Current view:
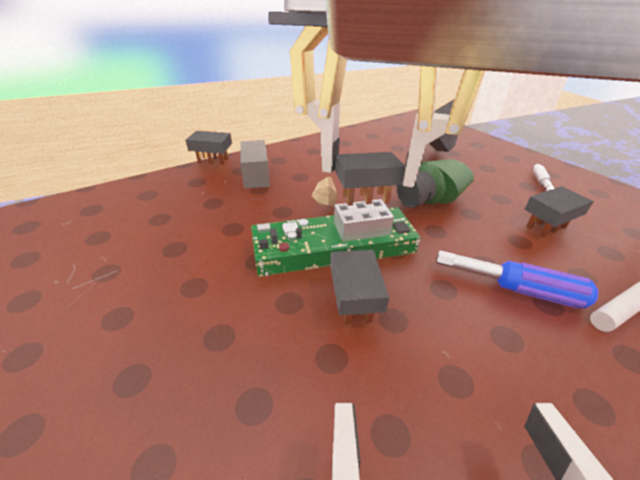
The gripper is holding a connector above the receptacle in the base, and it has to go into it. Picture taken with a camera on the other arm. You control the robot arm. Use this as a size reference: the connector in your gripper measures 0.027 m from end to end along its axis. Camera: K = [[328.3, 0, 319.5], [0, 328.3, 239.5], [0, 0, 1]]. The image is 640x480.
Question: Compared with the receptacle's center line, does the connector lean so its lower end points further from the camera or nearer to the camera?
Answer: Nearer
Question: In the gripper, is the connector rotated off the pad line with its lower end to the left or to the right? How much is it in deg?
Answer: 1 deg right
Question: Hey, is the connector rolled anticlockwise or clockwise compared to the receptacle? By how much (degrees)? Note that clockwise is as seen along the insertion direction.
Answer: 3 deg clockwise
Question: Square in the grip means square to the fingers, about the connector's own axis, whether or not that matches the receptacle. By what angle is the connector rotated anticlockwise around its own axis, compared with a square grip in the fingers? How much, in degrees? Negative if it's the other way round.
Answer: 31
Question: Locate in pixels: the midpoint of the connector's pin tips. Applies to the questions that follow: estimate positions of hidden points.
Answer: (365, 198)
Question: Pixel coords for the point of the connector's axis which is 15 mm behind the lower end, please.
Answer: (367, 177)
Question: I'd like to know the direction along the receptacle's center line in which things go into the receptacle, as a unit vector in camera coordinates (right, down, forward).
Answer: [-0.02, 0.78, 0.63]
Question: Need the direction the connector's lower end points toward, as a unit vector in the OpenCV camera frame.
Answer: [-0.02, 0.82, 0.57]
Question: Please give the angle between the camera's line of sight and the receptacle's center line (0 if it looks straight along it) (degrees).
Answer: 57
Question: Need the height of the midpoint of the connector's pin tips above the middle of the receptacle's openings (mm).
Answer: 8.8
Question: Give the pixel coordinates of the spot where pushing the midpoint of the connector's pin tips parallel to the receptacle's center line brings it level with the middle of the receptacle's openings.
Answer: (364, 210)
